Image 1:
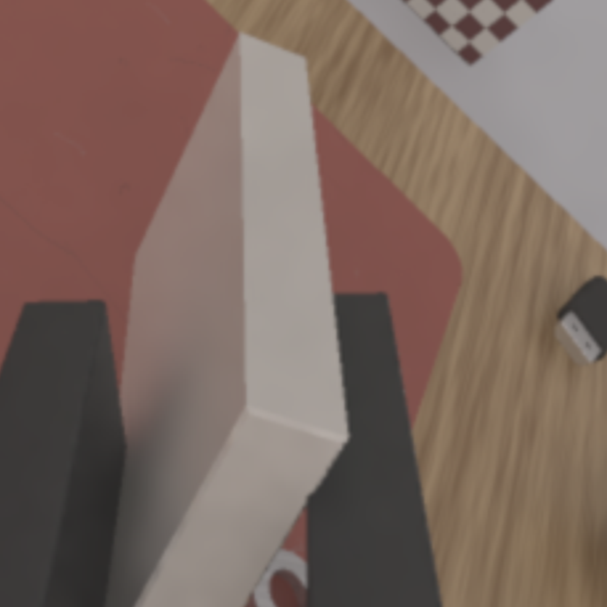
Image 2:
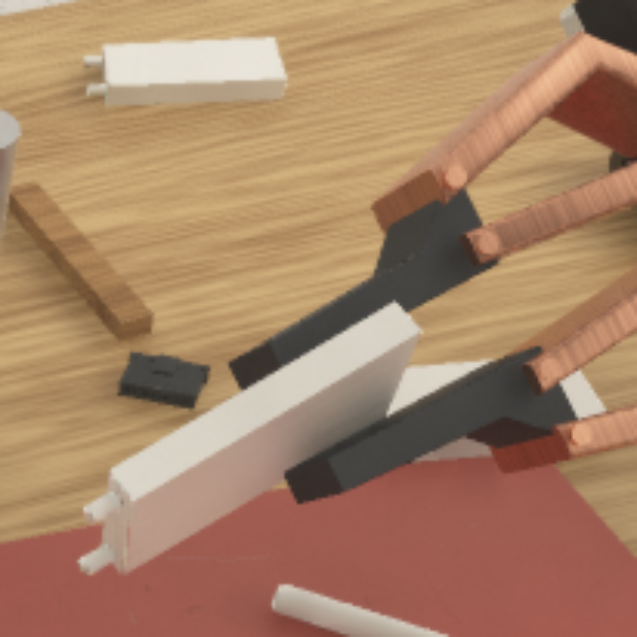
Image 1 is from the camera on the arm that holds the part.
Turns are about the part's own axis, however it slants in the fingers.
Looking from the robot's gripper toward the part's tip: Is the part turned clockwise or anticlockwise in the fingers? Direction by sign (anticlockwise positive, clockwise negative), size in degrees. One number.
-26
